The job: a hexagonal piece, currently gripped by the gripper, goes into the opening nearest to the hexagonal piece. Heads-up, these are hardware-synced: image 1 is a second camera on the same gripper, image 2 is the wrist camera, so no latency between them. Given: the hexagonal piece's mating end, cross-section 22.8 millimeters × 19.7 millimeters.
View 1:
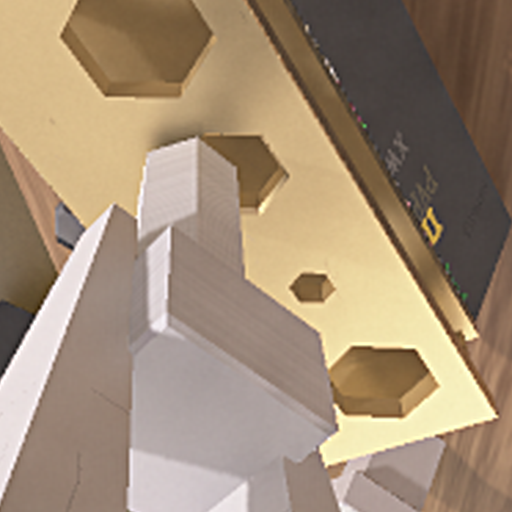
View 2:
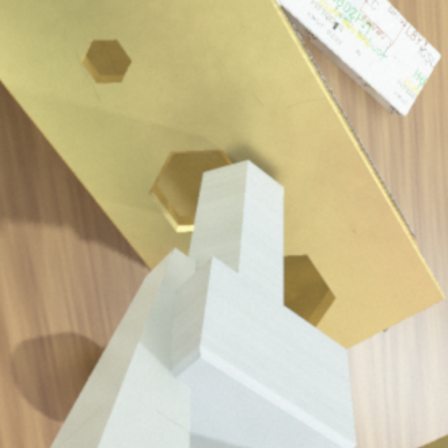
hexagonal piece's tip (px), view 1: [187, 182]
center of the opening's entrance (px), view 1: [233, 175]
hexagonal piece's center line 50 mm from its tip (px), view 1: [183, 329]
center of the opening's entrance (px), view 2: [199, 191]
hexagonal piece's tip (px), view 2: [239, 199]
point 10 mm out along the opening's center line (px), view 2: [198, 209]
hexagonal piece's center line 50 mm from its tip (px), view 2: [225, 342]
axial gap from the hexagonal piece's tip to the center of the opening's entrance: 4 mm
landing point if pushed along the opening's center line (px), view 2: [238, 192]
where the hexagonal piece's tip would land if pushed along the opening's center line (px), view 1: [189, 171]
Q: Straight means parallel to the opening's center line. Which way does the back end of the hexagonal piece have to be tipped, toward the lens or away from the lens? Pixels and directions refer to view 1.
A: Away from the lens
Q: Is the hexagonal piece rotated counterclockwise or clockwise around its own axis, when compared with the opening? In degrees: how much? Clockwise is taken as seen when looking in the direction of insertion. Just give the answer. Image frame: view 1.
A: counterclockwise, 18°
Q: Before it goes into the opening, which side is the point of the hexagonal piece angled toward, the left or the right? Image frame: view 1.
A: It's angled toward the left.
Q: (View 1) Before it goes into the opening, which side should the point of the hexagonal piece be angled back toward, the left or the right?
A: It should be angled back toward the right.
